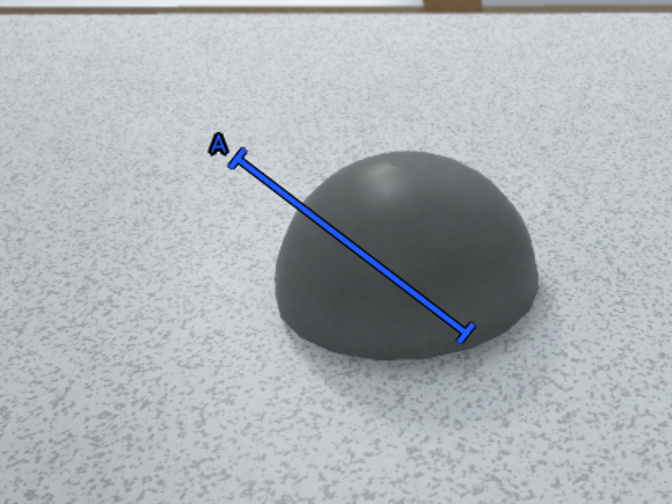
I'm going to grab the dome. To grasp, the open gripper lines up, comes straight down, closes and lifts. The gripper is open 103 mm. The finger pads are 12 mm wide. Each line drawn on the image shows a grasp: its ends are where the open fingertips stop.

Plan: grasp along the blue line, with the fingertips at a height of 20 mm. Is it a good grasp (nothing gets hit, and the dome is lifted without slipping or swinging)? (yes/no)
no
